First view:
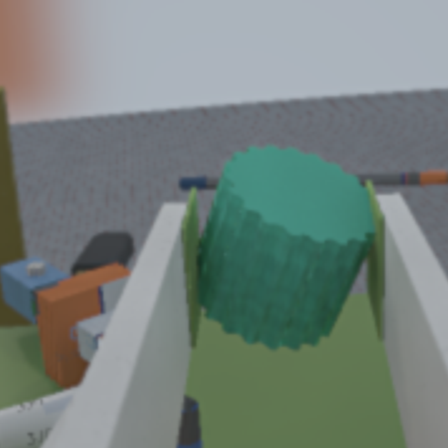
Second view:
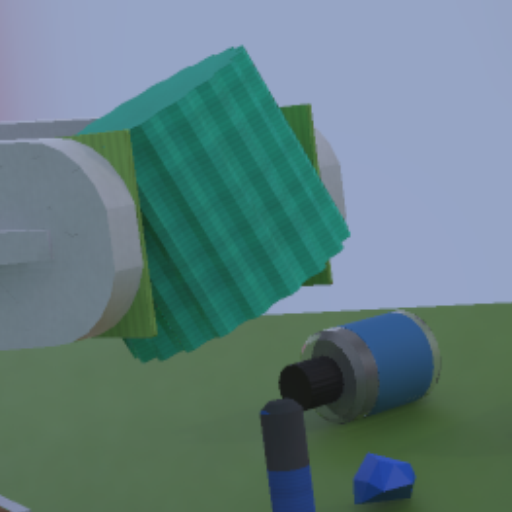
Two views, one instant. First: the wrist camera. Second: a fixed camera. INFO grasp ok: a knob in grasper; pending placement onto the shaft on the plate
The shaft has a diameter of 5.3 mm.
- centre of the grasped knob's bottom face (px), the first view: [263, 296]
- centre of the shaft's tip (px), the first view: [183, 399]
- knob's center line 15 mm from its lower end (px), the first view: [289, 230]
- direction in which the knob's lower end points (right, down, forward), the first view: [-0.27, 0.81, 0.52]
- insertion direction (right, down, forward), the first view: [0.06, 0.95, 0.30]
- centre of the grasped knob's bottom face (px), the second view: [241, 291]
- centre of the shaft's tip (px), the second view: [279, 401]
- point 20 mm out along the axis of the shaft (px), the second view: [259, 239]
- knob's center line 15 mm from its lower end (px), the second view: [171, 176]
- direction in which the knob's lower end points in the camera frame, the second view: [0.50, 0.83, 0.26]
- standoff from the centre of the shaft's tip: 16.0 mm
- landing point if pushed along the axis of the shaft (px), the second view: [259, 432]
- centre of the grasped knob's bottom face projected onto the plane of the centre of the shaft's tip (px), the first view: [266, 374]

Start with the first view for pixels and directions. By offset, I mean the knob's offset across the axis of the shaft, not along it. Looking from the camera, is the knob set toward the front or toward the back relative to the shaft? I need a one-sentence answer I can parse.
It is set toward the back.

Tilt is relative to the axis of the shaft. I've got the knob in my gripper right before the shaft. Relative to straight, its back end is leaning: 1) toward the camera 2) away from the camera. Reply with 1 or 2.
1

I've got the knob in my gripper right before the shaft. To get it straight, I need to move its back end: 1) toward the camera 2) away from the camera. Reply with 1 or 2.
2

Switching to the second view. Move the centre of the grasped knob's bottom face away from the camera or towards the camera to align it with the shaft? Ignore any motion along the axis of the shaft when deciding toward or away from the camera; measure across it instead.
away

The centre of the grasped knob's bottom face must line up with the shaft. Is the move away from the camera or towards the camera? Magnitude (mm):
16.8 mm away

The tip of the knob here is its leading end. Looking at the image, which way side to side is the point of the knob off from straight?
Right

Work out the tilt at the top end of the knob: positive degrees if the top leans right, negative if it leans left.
-23°
